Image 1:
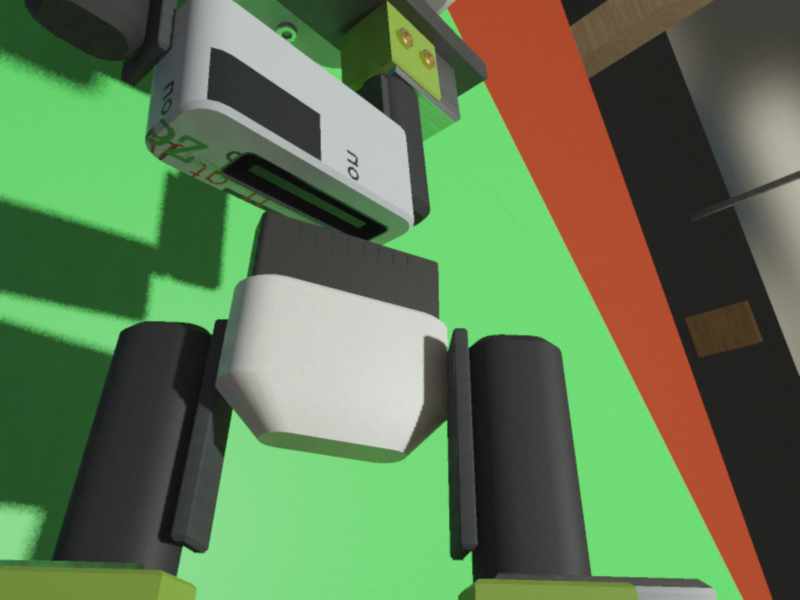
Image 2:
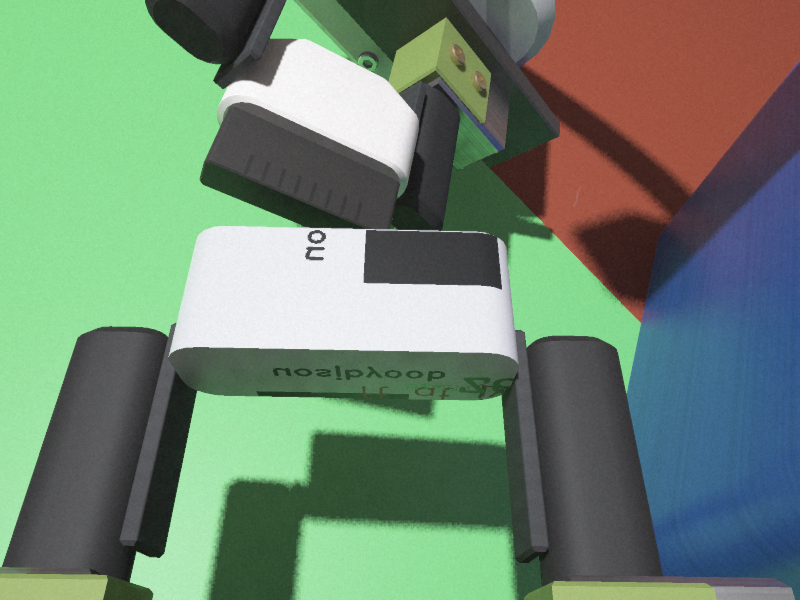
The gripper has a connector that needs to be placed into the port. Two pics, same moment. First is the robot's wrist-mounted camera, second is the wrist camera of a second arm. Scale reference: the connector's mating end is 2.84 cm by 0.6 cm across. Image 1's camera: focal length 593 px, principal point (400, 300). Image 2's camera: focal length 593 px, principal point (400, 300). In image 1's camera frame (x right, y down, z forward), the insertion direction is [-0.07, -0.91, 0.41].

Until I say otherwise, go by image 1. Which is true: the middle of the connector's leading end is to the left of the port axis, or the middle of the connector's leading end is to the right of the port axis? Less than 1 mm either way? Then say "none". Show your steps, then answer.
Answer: Leading end at (350, 247), port at (312, 203)
Gap along the axis ≈ 6.6 mm
Pushed straight in, it lands at (348, 210)
Its miss has a component of 36.3 px to the right
Scale that way ≈ 6.47 px/mm
Offset = 36.3 / 6.47 = 5.6 mm
Final answer: right

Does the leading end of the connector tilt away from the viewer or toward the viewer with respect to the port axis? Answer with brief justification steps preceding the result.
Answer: If it were straight, the connector would be seen about 61° from end-on
It's seen about 54° from end-on
Its tail end leans 61 - 54 = 7° toward the viewer, so its leading end points away from the viewer
Final answer: away

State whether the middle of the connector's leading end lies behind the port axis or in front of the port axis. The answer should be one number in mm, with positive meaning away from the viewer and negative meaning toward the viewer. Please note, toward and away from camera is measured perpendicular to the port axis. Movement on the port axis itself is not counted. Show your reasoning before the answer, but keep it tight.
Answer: Image 1: leading end at (350, 247), port at (312, 203)
Image 2: leading end at (295, 211), port at (330, 258)
Let g be the gap along the axis, d the offset away from image 1's camera, and s the offset to the right in image 1
s ≈ 5.6 mm
In image 1 it looks 6.5 mm out along the axis: 0.83 g + 0.55 d - 0.02 s = 6.5
In image 2 it looks 6.4 mm out along the axis: 0.82 g - 0.45 d + 0.35 s = 6.4
Solving: g = 6.6 mm, d = 2.1 mm
Final answer: 2.1

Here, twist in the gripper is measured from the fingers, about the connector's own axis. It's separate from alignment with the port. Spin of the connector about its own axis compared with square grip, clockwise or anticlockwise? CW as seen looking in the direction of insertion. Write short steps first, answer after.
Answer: Across its leading end, its midline runs from (259, 220) to (431, 271)
Square in the fingers, that would run from (257, 243) to (442, 251)
So it's rolled about 23° clockwise
Final answer: clockwise

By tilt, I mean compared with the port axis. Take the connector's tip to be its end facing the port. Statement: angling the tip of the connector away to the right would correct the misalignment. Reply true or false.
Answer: false

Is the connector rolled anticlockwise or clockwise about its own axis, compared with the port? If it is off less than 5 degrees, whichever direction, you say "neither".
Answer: anticlockwise
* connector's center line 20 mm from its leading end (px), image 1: (340, 366)
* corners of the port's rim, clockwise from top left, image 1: (218, 172), (247, 151), (389, 229), (361, 243)
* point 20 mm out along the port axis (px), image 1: (313, 324)
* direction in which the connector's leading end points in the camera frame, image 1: [0.02, -0.85, 0.52]
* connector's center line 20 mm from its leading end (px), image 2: (326, 118)
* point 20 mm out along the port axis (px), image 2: (339, 158)
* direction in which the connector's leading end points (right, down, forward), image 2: [-0.16, 0.84, -0.51]
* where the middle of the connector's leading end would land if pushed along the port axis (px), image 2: (290, 247)
